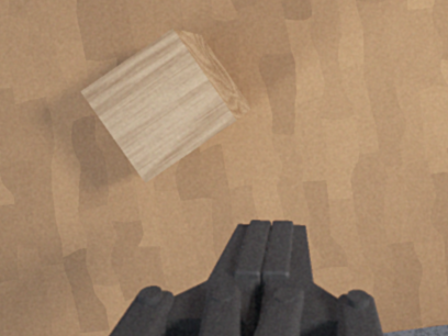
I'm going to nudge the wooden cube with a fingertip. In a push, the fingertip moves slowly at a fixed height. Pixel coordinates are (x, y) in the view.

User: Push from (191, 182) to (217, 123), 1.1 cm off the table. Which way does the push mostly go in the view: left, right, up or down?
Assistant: up

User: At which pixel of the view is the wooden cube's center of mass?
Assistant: (176, 100)

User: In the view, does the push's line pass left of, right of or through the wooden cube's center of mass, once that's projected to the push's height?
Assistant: Right of it

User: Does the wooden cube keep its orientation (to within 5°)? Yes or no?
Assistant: No
